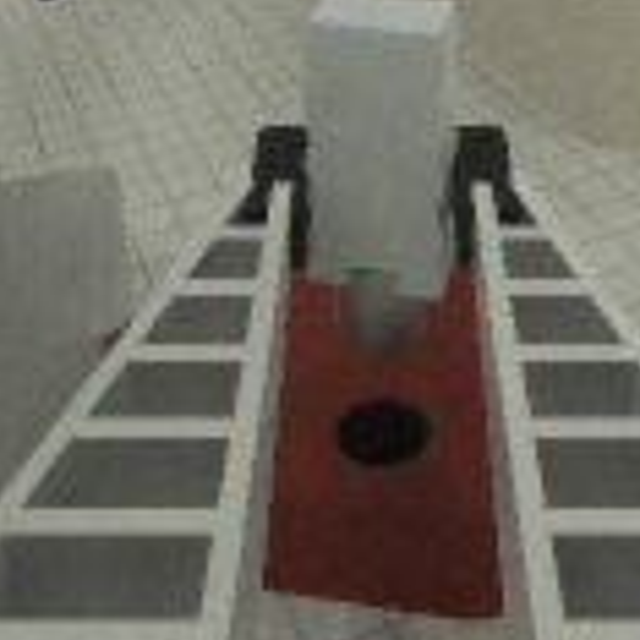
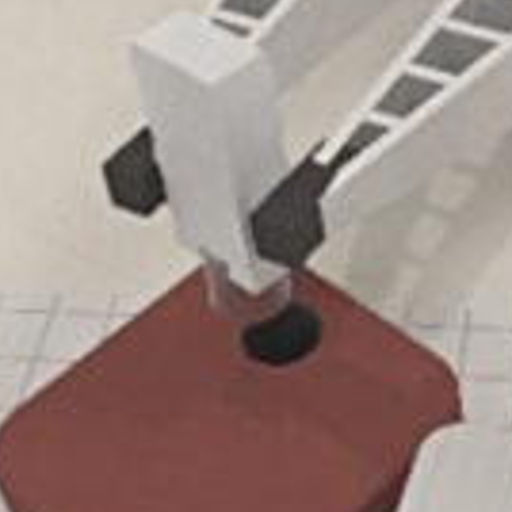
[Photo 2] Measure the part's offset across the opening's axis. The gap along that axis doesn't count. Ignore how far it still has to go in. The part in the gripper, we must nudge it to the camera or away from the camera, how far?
Away from the camera, 2.6 mm.

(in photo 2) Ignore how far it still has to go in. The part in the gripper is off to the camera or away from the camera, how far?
To the camera, 2.6 mm.

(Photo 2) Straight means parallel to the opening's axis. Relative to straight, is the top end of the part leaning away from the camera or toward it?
It leans 5 degrees away from the camera.

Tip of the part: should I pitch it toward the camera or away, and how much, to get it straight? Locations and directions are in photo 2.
Away, 5°

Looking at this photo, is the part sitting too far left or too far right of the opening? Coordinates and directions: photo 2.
It's sitting too far left.
